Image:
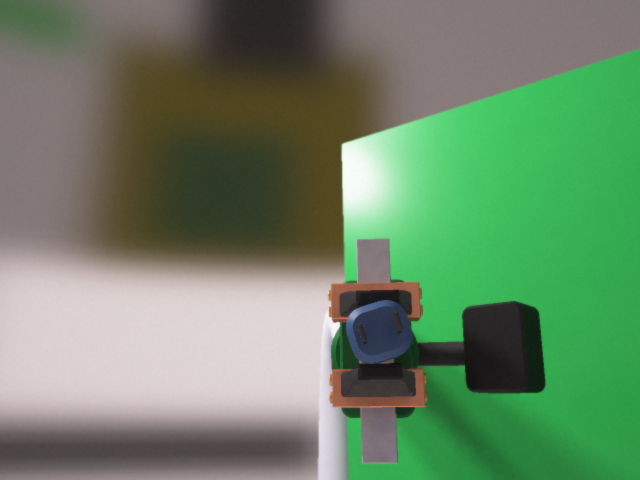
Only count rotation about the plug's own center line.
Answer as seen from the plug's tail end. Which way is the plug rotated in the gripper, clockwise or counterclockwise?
Clockwise

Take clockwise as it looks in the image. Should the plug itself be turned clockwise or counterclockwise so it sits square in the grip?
Clockwise

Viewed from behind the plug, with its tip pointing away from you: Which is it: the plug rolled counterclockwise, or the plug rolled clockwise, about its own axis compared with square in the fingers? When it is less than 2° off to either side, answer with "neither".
Clockwise

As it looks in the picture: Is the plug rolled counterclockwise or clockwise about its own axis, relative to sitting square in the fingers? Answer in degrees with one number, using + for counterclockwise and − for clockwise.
16

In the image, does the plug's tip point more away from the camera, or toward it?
Toward
